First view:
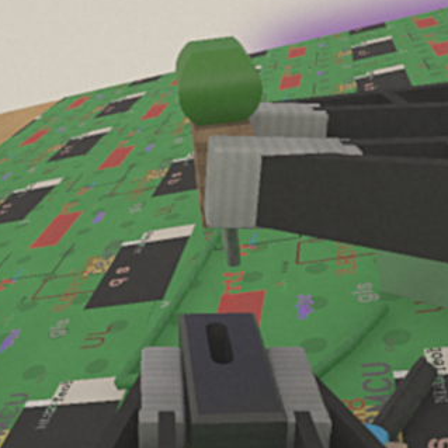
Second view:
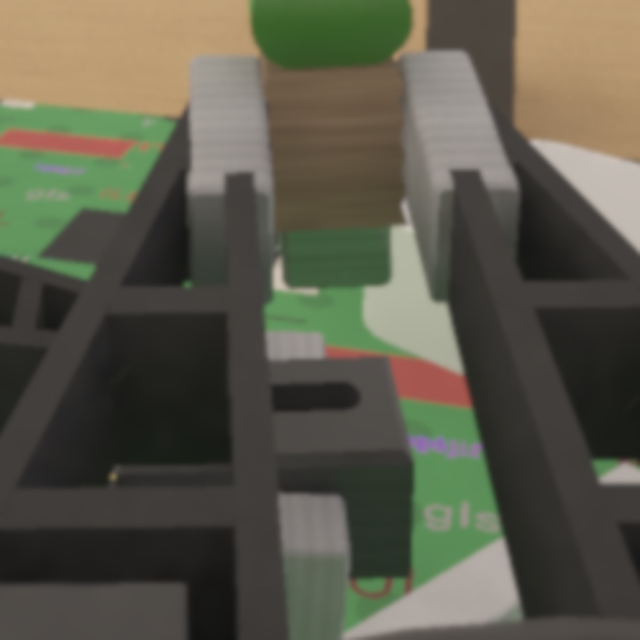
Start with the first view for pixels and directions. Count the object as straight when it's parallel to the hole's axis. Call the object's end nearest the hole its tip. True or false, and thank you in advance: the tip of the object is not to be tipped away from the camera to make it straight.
True

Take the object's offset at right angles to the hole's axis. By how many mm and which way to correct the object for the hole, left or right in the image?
1.7 mm left

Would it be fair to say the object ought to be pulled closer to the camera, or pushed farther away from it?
pulled

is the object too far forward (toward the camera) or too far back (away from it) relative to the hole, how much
too far back, 4.7 mm

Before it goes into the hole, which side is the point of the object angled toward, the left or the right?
It's angled toward the right.
